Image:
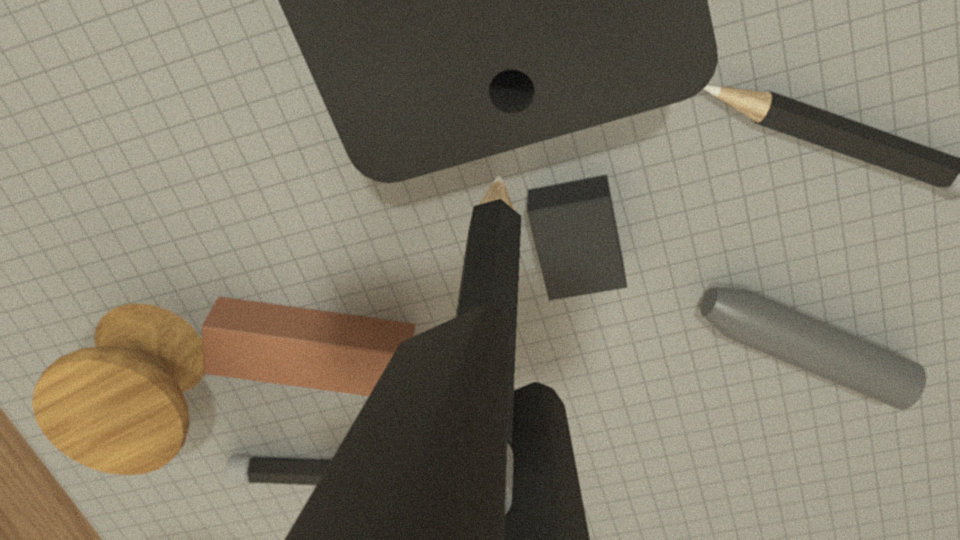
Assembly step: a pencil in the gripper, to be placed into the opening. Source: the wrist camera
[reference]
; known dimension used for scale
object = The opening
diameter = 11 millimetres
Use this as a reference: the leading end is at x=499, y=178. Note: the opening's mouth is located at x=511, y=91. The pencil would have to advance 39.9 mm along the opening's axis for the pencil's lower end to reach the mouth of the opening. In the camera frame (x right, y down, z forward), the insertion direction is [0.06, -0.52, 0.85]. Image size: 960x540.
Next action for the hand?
Move the pencil 1 mm to the right and 4 mm nearer to the camera. Then slide it straight in.
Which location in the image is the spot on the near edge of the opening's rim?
x=513, y=69
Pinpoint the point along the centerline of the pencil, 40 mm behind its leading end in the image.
x=488, y=285
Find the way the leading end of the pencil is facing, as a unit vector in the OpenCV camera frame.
[0.06, -0.52, 0.85]
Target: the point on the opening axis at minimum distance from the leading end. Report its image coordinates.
x=505, y=162
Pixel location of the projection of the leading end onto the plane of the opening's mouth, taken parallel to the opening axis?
x=506, y=105
